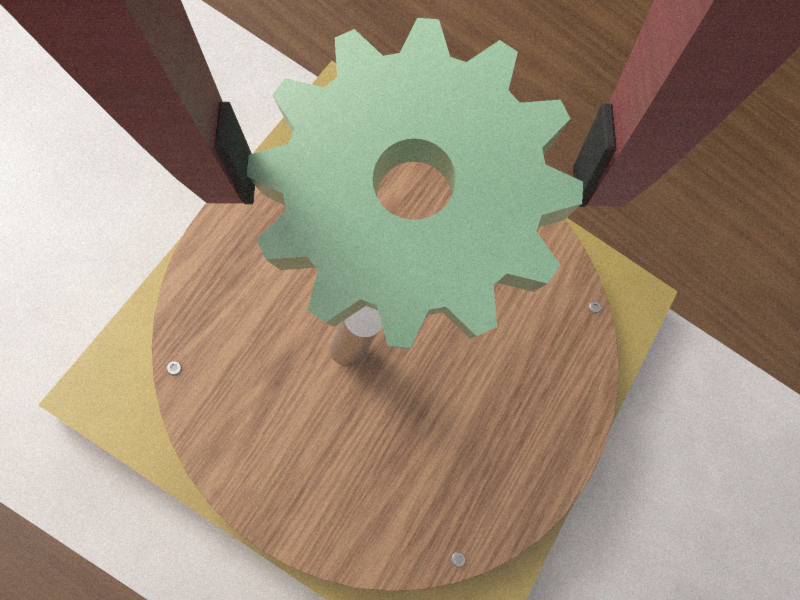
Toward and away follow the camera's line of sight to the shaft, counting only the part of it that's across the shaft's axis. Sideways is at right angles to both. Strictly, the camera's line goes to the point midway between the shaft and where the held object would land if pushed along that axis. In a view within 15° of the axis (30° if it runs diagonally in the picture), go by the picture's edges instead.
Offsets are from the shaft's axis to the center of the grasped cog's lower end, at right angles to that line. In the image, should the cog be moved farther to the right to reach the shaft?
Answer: Yes
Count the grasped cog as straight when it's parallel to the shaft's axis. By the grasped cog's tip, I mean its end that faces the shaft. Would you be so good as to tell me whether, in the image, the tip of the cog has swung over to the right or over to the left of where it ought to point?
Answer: It has swung 6° over to the right.
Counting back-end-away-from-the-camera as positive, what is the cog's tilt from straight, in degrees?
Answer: -16 degrees
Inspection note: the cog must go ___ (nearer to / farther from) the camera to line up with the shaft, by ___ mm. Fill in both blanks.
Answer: Farther from, 2.5 mm
